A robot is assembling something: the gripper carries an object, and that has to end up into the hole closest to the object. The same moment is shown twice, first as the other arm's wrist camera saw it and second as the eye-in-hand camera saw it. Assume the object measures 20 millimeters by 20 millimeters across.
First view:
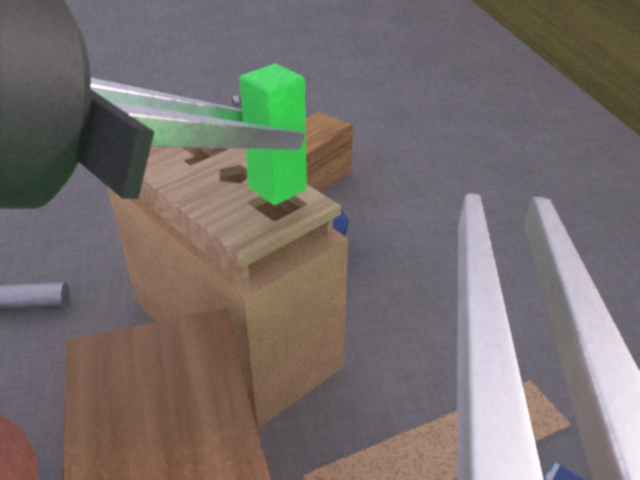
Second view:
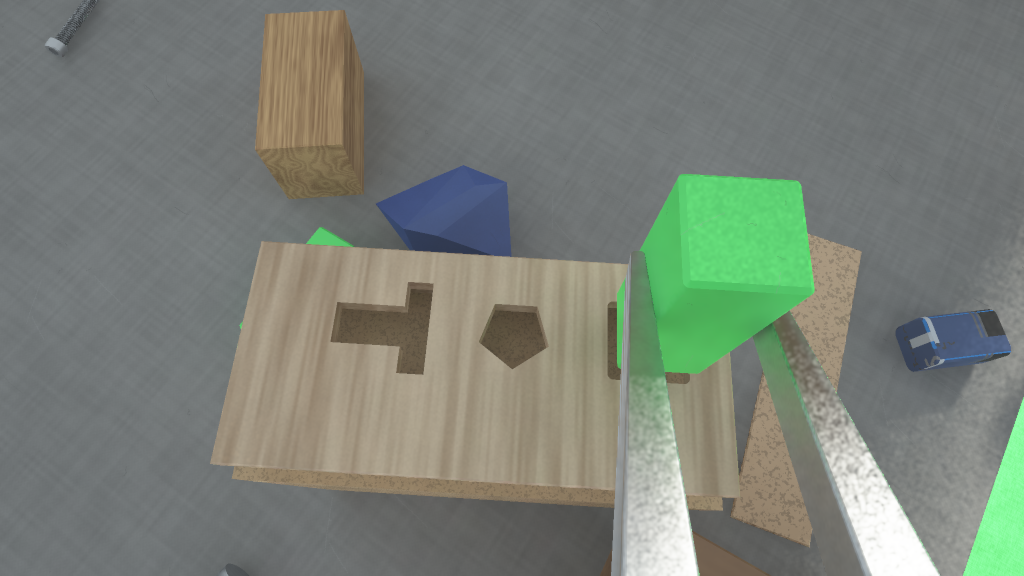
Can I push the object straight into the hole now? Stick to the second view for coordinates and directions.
Yes. It's lined up and straight, so slide it straight in.
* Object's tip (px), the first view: (277, 189)
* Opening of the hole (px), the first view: (277, 203)
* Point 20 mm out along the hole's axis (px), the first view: (275, 167)
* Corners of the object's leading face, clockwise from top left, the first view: (250, 188), (280, 174), (304, 190), (274, 205)
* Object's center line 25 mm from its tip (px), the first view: (275, 142)
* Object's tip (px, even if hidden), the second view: (657, 332)
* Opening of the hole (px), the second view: (647, 341)
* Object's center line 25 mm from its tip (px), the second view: (686, 298)
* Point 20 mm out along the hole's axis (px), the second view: (668, 318)
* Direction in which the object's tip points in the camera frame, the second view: [-0.01, 0.35, 0.94]
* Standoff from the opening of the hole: 0.8 cm
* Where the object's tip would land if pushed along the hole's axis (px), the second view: (649, 341)
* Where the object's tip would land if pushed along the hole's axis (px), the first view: (278, 203)

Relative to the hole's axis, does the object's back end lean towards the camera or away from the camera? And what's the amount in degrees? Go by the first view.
0°
